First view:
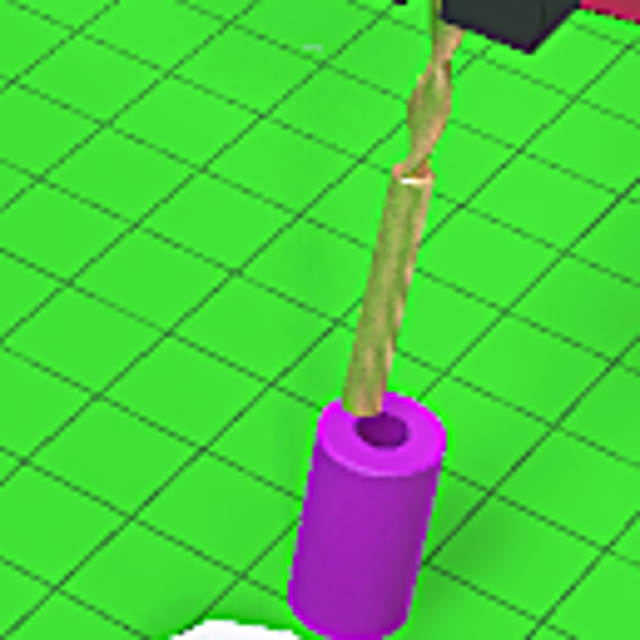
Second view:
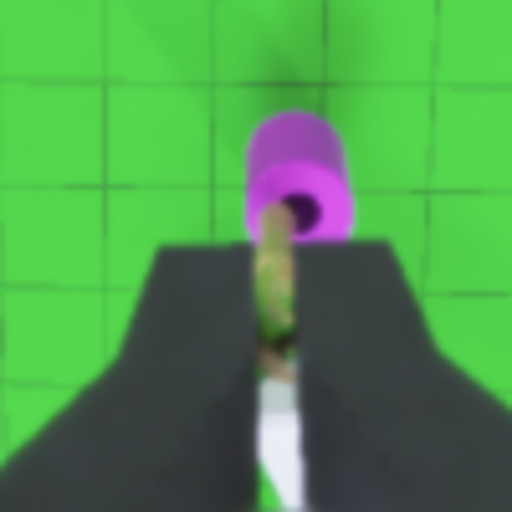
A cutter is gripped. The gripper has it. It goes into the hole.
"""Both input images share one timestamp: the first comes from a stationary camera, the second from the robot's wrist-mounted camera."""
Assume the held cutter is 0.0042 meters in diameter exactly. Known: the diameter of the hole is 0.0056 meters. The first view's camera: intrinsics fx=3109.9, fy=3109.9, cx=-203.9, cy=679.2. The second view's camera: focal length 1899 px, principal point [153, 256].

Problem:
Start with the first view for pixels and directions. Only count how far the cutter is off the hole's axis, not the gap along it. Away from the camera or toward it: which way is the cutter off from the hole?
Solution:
away
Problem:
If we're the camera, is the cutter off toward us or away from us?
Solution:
away from us
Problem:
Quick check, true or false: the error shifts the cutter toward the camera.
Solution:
False
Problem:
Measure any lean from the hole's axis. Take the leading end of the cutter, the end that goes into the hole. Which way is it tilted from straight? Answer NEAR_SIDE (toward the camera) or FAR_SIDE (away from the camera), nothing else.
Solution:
NEAR_SIDE
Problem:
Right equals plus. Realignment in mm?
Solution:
2.6 mm
